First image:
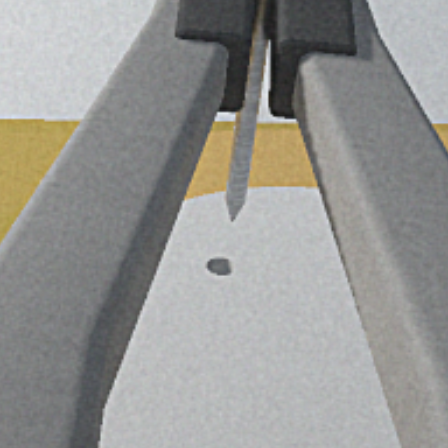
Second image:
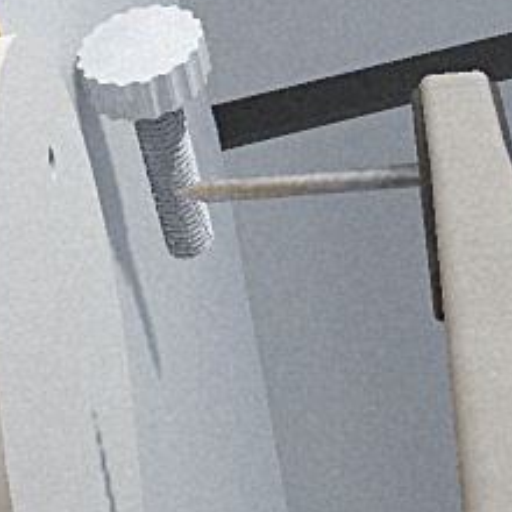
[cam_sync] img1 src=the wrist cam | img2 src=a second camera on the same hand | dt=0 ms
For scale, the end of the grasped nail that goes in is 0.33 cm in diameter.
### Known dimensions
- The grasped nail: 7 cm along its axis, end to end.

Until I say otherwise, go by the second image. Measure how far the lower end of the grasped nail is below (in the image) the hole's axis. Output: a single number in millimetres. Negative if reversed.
8.3

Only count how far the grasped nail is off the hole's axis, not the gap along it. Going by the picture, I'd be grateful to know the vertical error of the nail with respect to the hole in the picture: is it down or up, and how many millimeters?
Down, 8.3 mm

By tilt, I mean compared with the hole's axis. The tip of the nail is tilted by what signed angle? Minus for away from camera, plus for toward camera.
-7°

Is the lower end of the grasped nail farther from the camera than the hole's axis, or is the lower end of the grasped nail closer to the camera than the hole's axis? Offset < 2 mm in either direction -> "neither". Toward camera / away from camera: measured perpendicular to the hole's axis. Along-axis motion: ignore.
closer

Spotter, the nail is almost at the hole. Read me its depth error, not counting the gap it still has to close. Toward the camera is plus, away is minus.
+8.1 mm

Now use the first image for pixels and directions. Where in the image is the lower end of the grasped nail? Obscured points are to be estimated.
(232, 220)

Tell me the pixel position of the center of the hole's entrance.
(220, 266)

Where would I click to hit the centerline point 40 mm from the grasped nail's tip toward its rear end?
(259, 20)

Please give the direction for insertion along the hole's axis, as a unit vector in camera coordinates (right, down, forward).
[-0.01, 0.92, 0.40]

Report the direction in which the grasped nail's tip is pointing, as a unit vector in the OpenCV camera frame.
[-0.02, 0.82, 0.57]

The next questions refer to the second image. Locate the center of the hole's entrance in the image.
(52, 163)

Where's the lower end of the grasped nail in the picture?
(173, 193)

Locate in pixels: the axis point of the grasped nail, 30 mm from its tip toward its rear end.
(378, 177)

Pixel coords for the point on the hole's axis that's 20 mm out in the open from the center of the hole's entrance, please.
(180, 132)

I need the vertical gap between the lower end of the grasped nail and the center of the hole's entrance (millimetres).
18.0 mm

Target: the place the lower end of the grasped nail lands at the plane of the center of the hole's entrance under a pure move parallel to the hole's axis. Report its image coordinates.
(50, 224)

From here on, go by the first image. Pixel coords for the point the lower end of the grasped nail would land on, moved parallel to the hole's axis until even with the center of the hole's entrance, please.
(225, 309)
